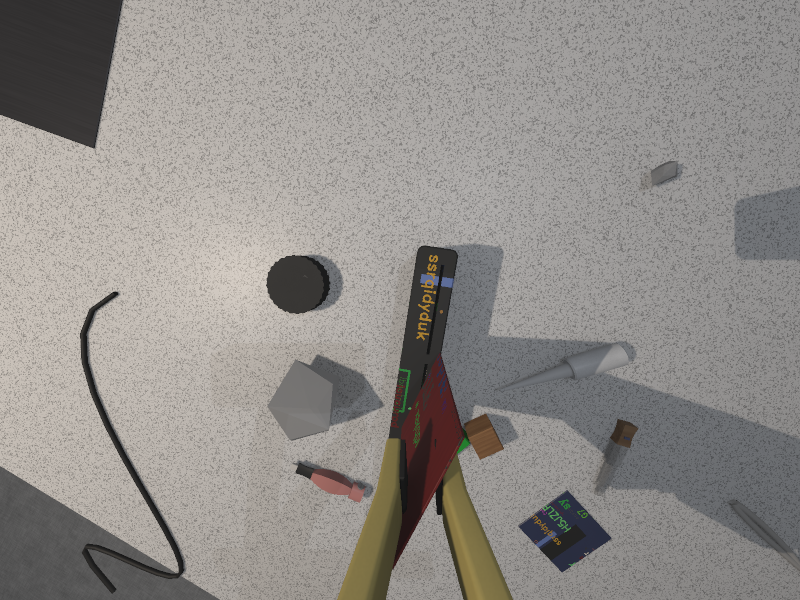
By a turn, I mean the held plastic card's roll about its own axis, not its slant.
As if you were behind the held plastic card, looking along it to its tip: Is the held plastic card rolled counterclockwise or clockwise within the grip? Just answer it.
clockwise
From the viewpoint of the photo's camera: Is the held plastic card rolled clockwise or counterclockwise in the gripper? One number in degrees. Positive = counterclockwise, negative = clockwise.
-27
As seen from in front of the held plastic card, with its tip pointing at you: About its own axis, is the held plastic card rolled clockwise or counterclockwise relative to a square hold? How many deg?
counterclockwise, 27°
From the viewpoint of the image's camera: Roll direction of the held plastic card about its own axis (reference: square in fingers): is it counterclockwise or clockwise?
clockwise
